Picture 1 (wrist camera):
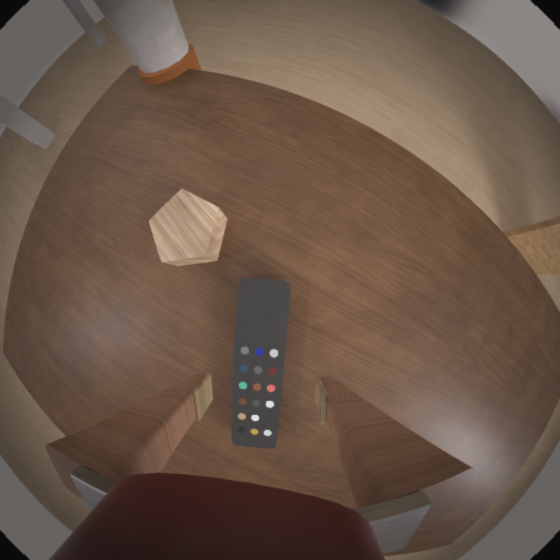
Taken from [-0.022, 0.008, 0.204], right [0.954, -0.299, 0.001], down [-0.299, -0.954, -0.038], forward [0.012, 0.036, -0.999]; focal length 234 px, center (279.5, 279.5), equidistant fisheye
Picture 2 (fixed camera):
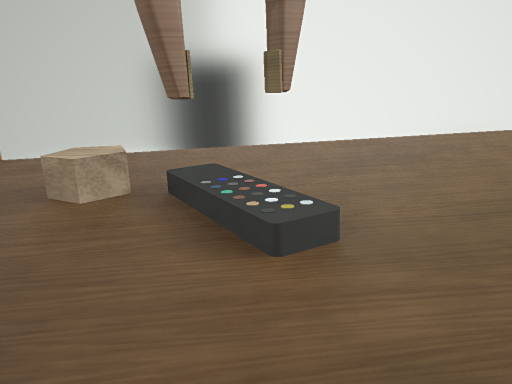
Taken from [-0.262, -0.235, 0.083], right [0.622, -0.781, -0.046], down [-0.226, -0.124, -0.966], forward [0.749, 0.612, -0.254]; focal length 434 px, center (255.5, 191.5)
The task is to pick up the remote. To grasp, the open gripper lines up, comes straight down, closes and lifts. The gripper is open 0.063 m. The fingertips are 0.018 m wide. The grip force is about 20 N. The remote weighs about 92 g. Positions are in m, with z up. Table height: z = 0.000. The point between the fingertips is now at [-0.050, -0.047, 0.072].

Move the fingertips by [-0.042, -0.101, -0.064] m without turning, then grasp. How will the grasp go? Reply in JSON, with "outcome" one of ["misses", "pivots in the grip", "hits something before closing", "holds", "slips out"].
{"outcome": "misses"}

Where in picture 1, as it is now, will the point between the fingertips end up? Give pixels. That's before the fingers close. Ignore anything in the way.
[259, 455]

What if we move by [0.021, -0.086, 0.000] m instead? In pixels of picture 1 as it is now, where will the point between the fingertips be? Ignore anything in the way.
[329, 473]

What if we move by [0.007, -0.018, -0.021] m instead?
[282, 396]

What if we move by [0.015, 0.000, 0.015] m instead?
[288, 393]

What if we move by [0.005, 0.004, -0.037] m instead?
[271, 362]

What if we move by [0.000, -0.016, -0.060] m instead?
[273, 376]

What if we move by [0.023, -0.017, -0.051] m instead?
[300, 374]

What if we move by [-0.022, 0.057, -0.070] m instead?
[224, 303]
